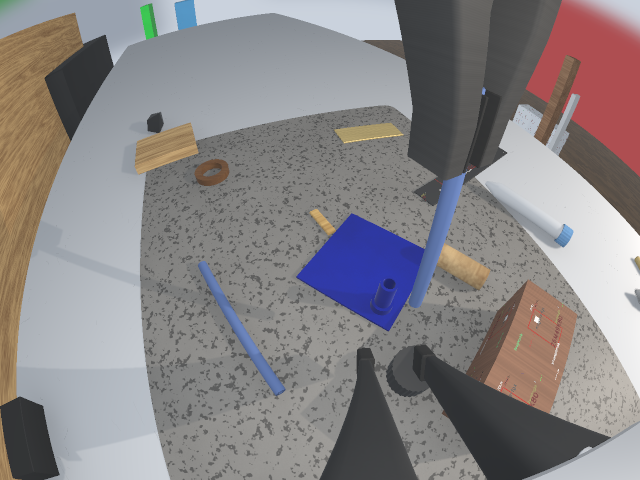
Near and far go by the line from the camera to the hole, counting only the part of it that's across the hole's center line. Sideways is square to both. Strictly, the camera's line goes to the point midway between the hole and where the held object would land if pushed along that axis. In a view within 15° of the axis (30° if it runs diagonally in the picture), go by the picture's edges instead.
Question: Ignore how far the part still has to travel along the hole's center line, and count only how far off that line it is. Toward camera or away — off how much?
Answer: 12.5 mm toward the camera.
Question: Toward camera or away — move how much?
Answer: 12.5 mm away from the camera.
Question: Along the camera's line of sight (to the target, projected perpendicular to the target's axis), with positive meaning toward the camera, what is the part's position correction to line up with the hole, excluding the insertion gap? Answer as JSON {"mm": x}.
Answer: {"mm": -12.5}
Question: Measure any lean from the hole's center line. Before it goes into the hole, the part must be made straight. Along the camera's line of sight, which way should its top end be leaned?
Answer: Toward the camera
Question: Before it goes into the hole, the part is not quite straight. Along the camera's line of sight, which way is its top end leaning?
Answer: Away from the camera
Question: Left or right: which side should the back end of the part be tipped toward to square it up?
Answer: Right
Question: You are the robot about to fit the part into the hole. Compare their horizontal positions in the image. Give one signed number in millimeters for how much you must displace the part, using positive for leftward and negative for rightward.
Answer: +17.6 mm
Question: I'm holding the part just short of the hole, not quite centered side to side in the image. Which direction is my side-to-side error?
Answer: Rightward.
